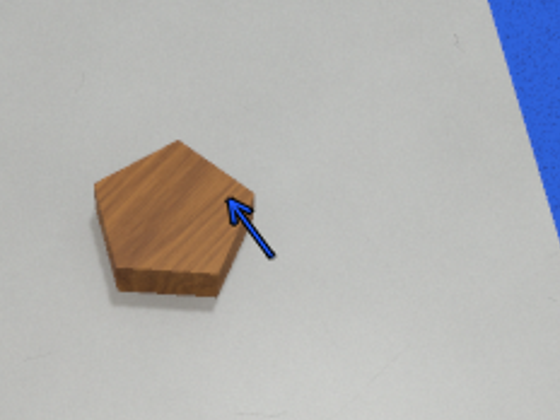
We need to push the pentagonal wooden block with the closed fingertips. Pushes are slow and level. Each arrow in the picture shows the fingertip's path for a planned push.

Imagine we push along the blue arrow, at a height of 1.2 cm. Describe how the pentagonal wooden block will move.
It slides, and turns counterclockwise by about 30° (seen from above).
